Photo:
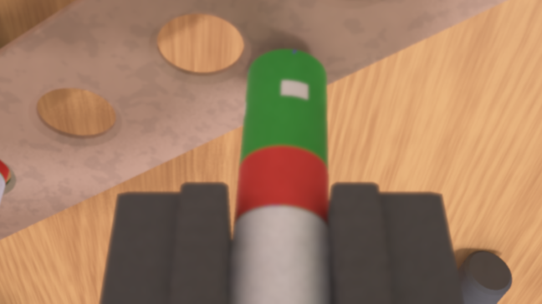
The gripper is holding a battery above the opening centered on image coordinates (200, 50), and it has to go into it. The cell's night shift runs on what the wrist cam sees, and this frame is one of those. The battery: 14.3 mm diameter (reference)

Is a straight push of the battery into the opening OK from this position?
Not yet. Tilt the battery's rear end 3 degrees right, pivoting on its tip. Move the battery 16 mm left and 3 mm closer to the camera. Then slide it straight in.

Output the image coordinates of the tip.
(287, 76)

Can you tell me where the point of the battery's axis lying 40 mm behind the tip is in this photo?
(279, 276)

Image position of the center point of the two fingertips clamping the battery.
(278, 216)

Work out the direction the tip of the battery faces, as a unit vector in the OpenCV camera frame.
[0.05, -0.71, 0.70]

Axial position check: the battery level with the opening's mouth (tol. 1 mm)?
No

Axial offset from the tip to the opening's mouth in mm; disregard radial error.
3 mm

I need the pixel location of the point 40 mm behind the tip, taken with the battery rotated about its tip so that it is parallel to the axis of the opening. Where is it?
(293, 279)

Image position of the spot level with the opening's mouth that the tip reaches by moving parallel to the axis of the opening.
(286, 64)

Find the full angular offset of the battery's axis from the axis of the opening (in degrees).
3 degrees
